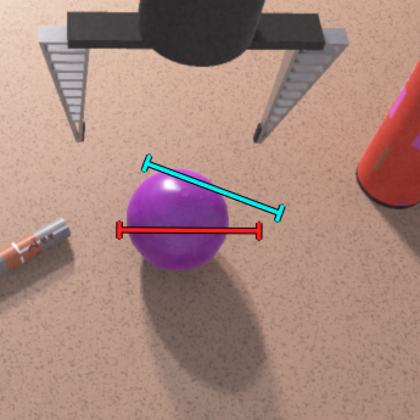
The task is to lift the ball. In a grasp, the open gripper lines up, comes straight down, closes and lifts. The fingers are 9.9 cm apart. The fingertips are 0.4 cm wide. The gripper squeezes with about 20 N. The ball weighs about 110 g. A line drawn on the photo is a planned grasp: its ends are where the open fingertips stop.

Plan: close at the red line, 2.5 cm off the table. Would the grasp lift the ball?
Yes.
